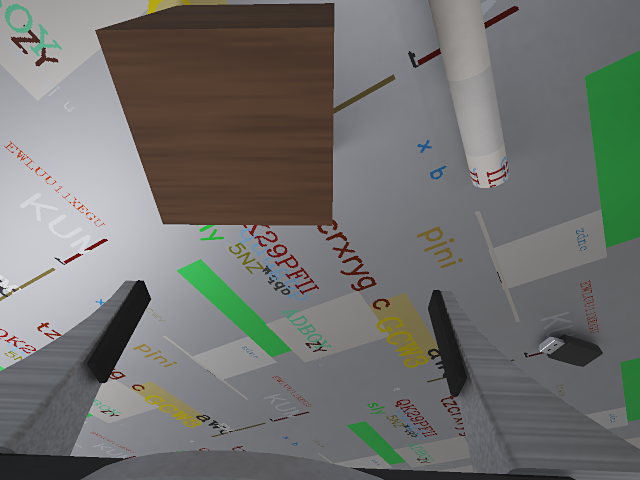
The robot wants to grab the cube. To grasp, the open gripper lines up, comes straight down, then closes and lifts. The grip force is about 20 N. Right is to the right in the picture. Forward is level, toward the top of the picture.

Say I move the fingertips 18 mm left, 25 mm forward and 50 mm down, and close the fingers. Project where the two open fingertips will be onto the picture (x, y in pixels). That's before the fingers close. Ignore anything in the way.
(135, 132) and (361, 138)

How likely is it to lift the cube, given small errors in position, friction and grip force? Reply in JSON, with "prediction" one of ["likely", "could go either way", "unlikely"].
{"prediction": "likely"}
